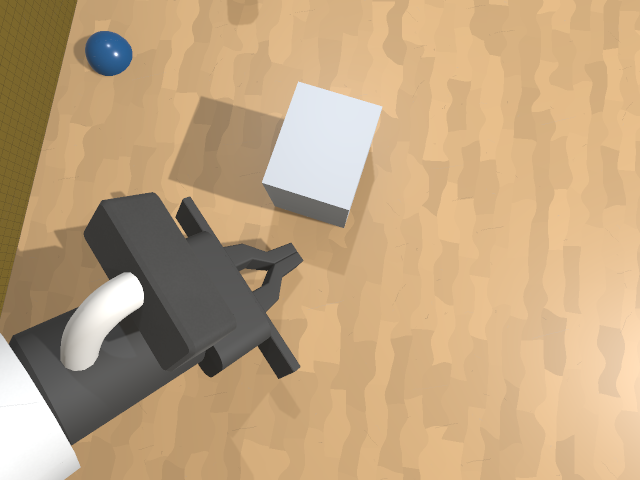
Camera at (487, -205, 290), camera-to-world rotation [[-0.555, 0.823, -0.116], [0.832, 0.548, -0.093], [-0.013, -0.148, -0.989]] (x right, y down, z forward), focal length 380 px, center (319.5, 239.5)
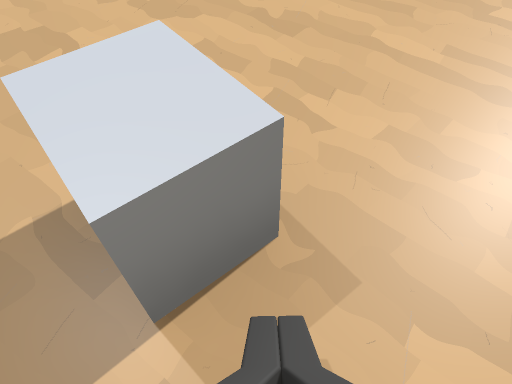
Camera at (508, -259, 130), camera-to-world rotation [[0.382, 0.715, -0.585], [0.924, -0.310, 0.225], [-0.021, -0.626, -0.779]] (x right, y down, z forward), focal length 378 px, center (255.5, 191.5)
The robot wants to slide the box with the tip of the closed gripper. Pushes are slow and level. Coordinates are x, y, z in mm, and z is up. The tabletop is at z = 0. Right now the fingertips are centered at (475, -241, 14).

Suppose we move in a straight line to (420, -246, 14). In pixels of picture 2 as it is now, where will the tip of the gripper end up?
(205, 209)

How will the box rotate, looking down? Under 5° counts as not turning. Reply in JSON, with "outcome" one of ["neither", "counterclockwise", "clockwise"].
{"outcome": "counterclockwise"}
